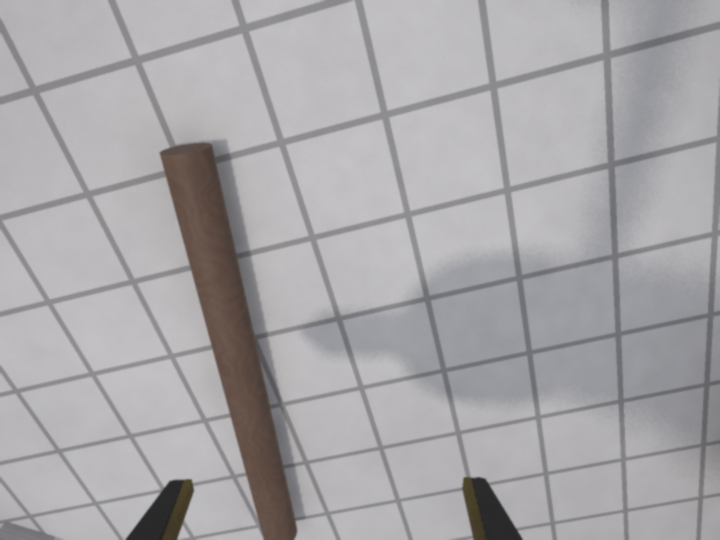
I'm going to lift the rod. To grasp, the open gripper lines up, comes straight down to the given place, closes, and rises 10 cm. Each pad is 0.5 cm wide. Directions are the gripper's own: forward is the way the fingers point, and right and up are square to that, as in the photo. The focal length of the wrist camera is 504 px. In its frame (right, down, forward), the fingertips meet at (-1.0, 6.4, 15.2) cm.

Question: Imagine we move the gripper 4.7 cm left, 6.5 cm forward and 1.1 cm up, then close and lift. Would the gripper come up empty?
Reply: Yes

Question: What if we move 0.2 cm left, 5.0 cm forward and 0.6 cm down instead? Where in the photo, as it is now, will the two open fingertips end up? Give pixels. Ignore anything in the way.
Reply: (227, 389) and (431, 388)

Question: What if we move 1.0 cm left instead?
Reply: (161, 484) and (430, 482)

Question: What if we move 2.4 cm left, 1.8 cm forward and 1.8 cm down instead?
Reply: (147, 478) and (379, 477)

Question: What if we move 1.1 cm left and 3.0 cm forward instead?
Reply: (186, 415) and (414, 413)

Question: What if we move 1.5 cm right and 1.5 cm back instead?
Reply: (232, 527) and (526, 525)

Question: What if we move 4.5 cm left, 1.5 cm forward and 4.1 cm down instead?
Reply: (99, 531) and (322, 530)

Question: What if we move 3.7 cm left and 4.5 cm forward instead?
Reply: (131, 387) and (343, 386)
